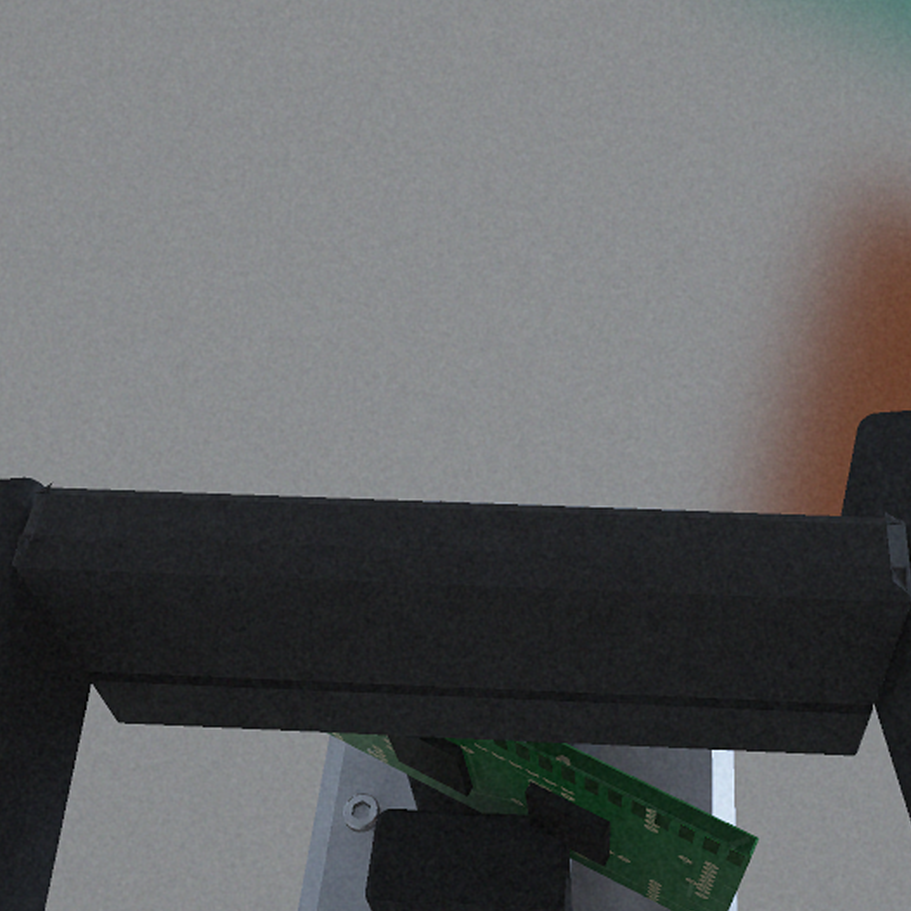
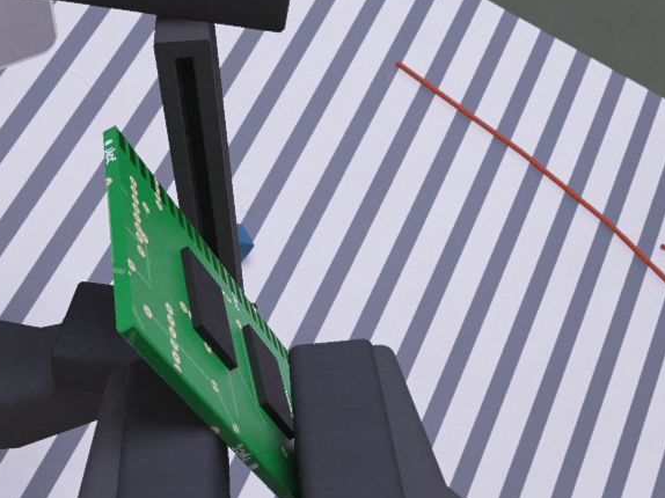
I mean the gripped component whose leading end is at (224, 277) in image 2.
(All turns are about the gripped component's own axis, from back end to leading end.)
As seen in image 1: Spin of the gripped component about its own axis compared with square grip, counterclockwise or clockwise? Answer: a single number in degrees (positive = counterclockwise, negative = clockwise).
-23

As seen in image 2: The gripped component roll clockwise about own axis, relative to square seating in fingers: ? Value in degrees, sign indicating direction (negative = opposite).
-23

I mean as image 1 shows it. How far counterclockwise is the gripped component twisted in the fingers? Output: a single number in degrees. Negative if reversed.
-23

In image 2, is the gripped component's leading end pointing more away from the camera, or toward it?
Away

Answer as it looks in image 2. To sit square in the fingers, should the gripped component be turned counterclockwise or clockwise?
Clockwise

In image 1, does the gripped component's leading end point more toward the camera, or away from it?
Toward
